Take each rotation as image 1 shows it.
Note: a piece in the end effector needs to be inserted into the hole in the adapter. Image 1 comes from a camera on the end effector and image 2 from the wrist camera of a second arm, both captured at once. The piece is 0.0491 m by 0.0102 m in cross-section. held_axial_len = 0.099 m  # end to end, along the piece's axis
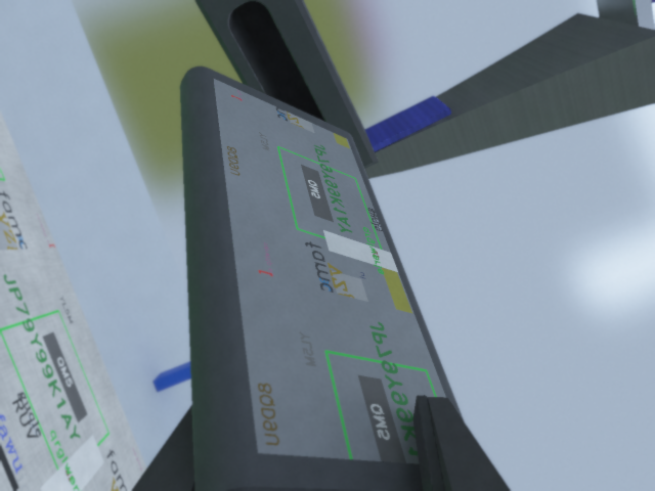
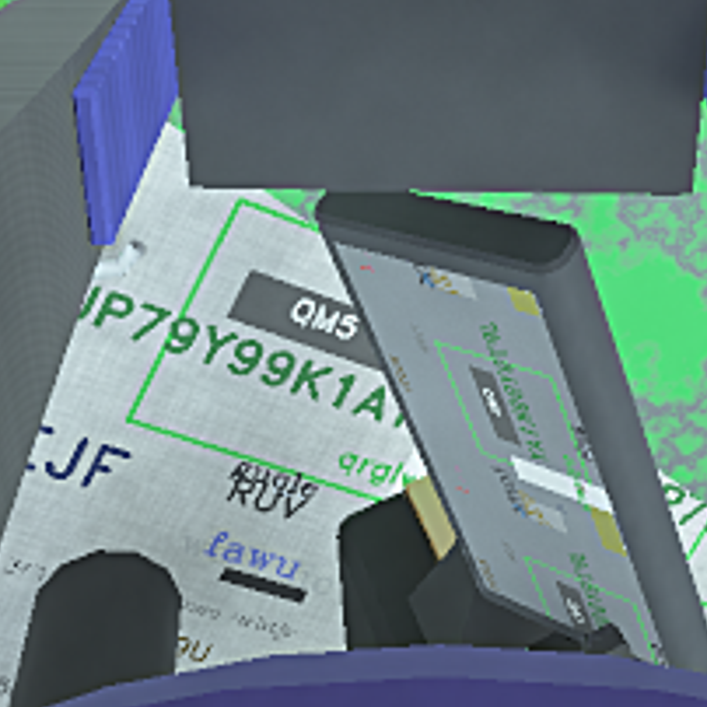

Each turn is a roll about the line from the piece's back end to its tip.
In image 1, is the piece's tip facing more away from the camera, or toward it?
Away
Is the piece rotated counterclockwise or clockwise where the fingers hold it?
Clockwise
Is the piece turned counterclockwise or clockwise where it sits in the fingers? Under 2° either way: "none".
Clockwise
